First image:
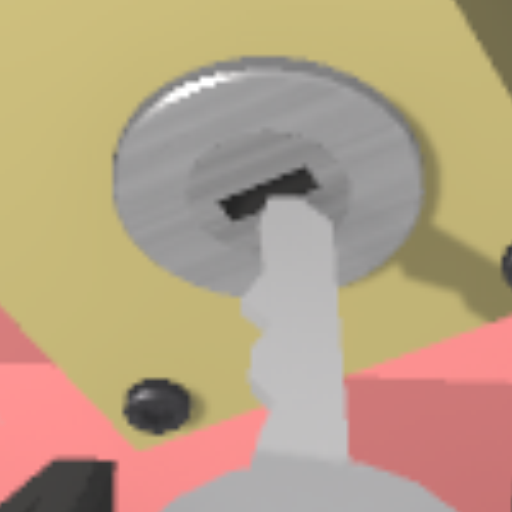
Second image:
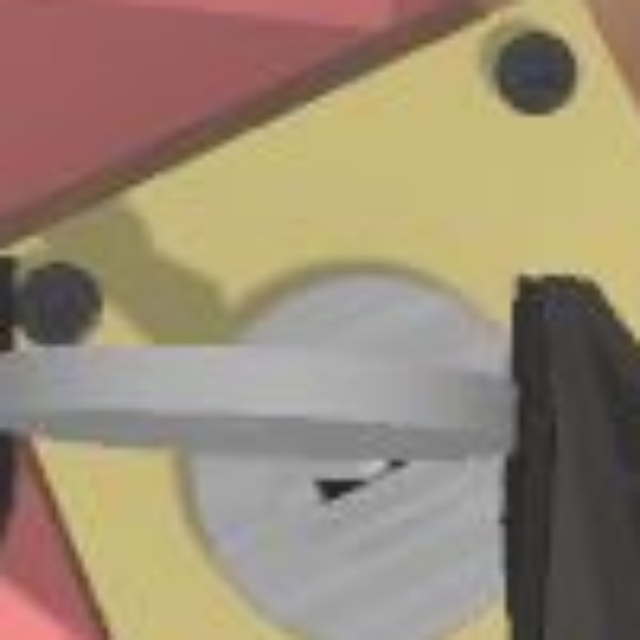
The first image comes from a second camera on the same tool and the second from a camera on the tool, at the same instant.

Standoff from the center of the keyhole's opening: 1.7 mm
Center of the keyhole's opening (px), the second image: x=370, y=459
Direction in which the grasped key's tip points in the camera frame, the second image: [0.08, 0.35, 0.93]
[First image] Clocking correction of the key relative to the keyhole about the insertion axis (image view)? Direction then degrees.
CCW 28 deg
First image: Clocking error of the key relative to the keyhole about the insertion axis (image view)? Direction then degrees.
CW 28 deg
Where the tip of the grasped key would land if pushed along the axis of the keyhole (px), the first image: x=283, y=191
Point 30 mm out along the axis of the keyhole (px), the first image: x=259, y=487
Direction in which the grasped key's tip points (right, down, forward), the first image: [-0.11, -0.71, 0.69]
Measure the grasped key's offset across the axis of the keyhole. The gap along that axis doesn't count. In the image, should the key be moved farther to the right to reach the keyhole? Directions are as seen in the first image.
No
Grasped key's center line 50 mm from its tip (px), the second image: x=218, y=385
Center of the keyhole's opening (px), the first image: x=269, y=194
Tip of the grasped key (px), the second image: x=351, y=465
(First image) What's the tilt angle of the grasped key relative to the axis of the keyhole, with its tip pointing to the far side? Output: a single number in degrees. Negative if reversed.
-5
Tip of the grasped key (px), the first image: x=283, y=204
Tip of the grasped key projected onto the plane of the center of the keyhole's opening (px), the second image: x=353, y=464
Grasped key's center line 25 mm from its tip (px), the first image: x=296, y=464
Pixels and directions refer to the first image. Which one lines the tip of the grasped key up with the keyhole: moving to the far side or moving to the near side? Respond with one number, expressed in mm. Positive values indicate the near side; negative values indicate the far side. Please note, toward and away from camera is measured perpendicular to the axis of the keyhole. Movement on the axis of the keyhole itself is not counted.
-0.4
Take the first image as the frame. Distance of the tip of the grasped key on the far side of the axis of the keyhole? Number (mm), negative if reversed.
-0.4
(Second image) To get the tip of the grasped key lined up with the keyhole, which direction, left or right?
Right
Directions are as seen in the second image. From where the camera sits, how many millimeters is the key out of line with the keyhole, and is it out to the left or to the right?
1.2 mm, to the left
